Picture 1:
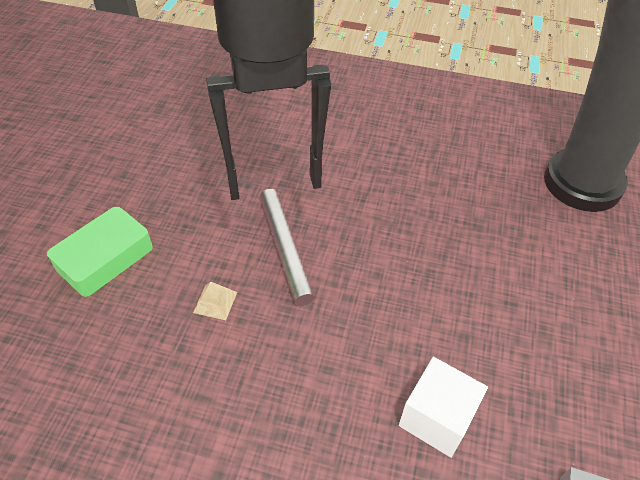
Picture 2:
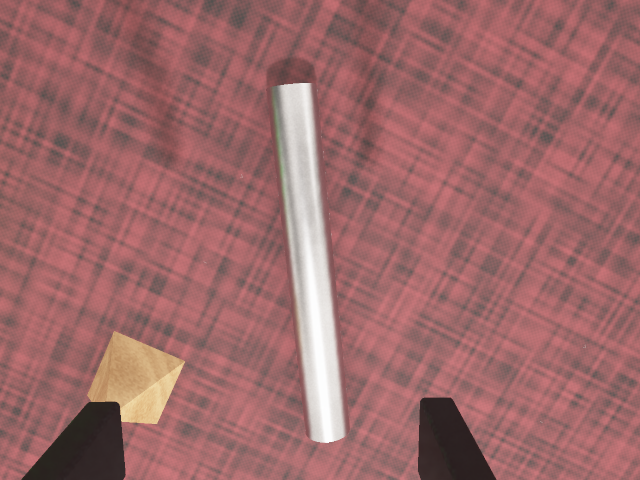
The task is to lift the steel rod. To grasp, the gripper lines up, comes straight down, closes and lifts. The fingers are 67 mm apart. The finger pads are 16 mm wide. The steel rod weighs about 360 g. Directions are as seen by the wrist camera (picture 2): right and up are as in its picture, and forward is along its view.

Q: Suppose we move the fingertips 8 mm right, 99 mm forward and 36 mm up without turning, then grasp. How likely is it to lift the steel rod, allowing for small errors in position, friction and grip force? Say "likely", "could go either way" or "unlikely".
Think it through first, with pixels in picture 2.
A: Open fingertips: (233, 261) and (392, 259)
Their height above the table: 9 mm
Way in: clear.
The fingers overlap it by 11 mm from their tips.
Width at the pads: 20 mm
Once gripped, the pads press on it head-on.
Weight: about 360 g
Center of mass: (310, 269), 3 mm horizontally from the middle of where it's gripped
The pads can hold that.
Answer: likely
